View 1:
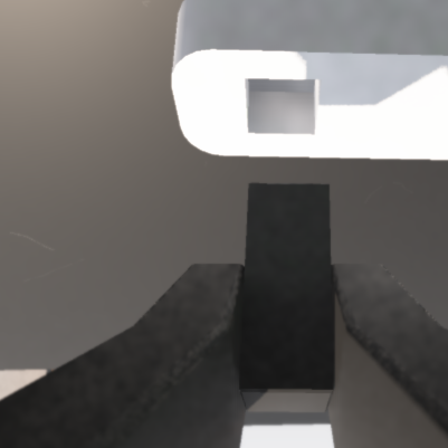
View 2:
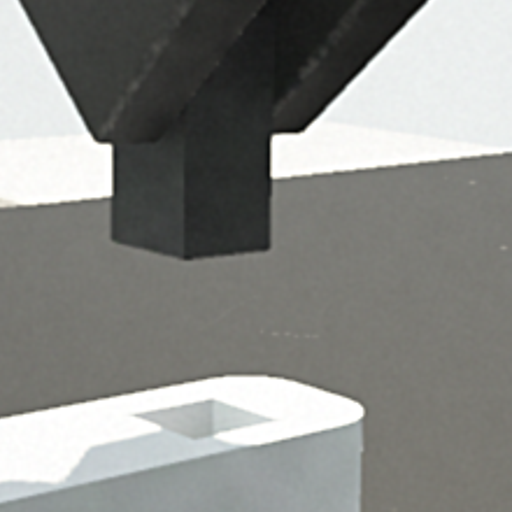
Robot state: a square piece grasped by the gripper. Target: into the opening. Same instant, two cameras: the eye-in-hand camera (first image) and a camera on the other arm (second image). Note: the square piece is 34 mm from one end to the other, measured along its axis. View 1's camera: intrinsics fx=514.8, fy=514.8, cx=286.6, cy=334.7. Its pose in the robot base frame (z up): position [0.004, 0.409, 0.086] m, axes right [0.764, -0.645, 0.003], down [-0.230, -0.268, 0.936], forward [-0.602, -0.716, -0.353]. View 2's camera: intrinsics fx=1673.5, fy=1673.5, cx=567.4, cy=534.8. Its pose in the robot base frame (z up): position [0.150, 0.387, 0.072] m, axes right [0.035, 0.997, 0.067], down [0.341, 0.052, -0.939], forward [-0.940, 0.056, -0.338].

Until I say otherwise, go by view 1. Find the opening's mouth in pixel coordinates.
[282, 108]
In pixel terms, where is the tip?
[288, 205]
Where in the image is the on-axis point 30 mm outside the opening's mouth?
[282, 254]
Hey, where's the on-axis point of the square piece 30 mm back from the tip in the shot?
[286, 377]
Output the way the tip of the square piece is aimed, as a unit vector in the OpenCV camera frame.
[0.01, -0.93, 0.36]
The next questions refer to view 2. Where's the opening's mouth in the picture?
[203, 417]
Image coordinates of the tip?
[191, 247]
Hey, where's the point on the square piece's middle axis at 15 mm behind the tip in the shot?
[192, 113]
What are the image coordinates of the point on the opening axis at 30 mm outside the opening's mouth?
[202, 162]
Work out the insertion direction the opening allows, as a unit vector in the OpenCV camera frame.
[-0.07, 0.94, 0.34]
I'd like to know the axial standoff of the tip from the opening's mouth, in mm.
20.3 mm
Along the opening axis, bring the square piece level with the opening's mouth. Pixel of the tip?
[192, 417]
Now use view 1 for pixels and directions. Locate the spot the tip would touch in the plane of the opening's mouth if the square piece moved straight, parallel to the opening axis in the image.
[288, 111]
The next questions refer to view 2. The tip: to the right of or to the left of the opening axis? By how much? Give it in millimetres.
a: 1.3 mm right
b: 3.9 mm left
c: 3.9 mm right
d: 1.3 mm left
d
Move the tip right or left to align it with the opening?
Right
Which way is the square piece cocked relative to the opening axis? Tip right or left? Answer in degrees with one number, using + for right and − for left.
-1
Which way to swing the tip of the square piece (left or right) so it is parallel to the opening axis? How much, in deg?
Right, 1°
